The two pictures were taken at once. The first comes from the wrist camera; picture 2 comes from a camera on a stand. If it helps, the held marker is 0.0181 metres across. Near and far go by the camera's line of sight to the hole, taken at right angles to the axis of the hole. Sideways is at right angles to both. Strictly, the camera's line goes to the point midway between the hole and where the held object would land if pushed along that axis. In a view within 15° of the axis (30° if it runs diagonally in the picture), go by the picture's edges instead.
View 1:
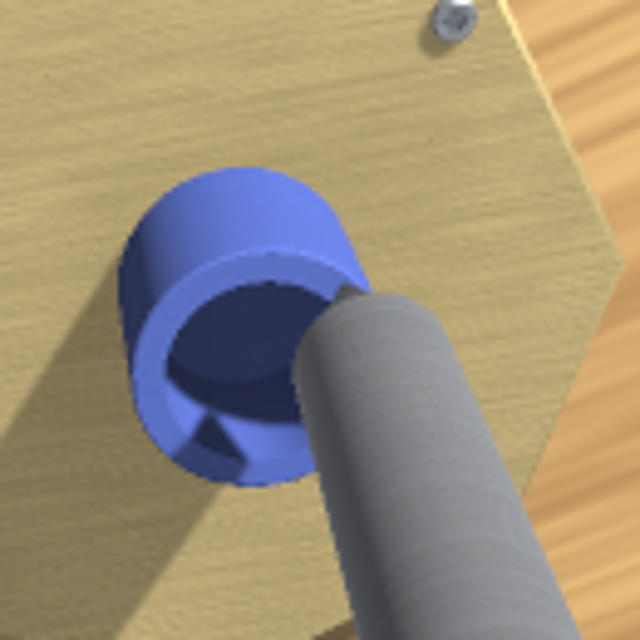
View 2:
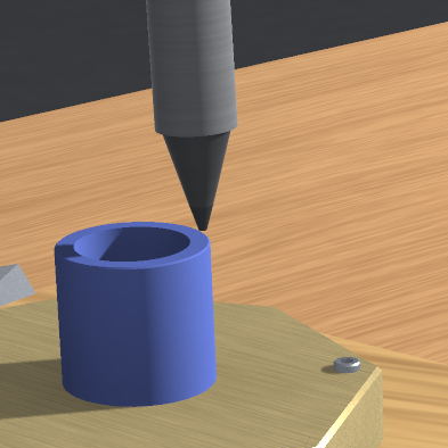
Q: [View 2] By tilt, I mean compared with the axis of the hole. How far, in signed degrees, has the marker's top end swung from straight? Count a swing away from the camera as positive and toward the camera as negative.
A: +1.8°
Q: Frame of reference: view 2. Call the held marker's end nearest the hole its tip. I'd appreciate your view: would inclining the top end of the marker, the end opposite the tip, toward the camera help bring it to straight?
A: Yes
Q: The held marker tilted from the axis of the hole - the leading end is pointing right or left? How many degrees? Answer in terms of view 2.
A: 1.0° right
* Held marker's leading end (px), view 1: (345, 289)
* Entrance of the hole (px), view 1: (261, 373)
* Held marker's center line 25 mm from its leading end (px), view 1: (373, 372)
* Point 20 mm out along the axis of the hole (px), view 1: (281, 443)
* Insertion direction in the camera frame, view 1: [0.00, -0.55, 0.83]
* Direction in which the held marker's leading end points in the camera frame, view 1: [0.04, -0.55, 0.84]
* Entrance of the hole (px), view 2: (131, 243)
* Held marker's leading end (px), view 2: (202, 229)
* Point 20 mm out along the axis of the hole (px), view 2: (127, 157)
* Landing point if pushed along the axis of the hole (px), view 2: (203, 240)
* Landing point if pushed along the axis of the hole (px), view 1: (342, 282)
